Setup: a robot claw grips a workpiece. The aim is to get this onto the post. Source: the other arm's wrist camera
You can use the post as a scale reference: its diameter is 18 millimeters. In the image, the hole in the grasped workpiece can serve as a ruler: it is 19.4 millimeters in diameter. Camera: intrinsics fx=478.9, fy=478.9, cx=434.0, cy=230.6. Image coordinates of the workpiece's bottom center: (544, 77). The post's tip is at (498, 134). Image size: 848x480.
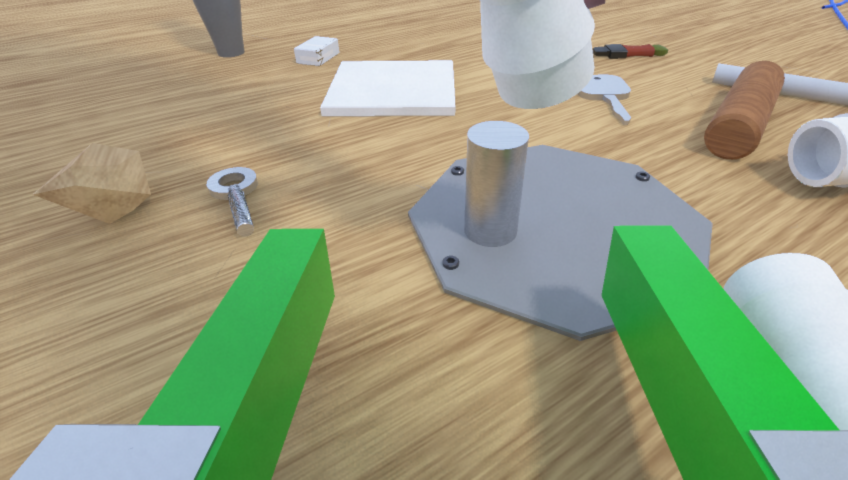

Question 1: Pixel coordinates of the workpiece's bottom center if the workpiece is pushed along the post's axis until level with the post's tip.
(535, 143)

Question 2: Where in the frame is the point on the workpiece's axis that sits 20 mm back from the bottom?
(529, 5)

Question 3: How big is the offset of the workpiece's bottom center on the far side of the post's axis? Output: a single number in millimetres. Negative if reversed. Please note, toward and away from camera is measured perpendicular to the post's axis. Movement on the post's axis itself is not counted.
-4

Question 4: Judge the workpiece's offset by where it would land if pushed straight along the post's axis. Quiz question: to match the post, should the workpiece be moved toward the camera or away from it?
Away from it

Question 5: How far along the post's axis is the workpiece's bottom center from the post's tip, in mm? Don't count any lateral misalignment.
19 mm

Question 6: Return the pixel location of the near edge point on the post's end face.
(495, 149)

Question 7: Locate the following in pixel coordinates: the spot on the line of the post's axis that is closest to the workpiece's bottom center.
(503, 70)

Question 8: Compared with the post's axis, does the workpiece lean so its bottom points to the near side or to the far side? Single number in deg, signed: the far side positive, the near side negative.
+16

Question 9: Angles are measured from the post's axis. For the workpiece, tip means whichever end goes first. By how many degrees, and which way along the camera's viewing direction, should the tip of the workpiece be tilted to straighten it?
16° toward the camera

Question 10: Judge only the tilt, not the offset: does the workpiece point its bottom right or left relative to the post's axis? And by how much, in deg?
Right, 17 deg

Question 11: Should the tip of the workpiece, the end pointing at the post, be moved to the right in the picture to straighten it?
No

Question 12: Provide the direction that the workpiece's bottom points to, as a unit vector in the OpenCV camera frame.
[0.35, 0.58, 0.73]

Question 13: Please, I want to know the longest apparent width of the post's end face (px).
61 px

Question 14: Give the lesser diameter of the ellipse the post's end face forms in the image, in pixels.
28 px
